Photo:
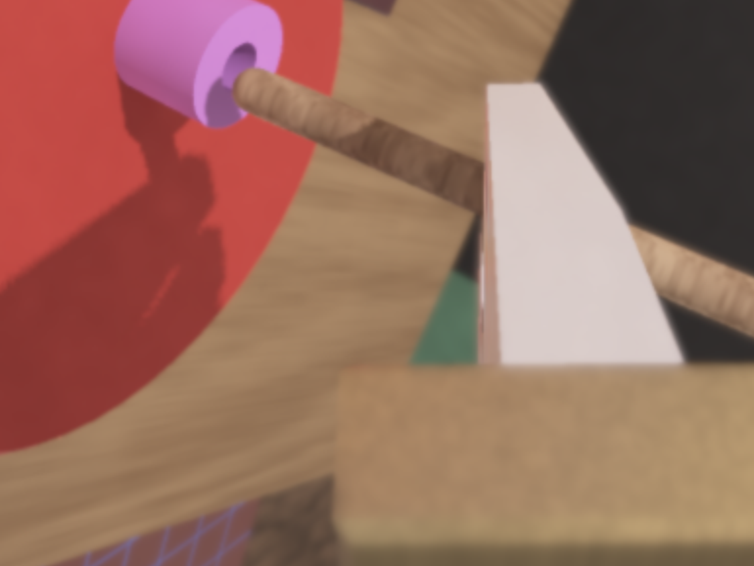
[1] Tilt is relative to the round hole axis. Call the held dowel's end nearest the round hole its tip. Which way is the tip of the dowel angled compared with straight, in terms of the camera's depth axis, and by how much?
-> Toward the camera, 7°
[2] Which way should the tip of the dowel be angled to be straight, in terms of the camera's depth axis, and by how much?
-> Away from the camera, 7°
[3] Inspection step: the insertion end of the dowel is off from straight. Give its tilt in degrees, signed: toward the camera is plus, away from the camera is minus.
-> 7°
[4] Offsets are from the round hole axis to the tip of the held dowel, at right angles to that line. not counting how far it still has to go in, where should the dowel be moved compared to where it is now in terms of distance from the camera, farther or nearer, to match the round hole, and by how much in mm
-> farther, 3.7 mm
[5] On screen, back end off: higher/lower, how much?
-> Higher, 2°
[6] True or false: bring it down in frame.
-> False
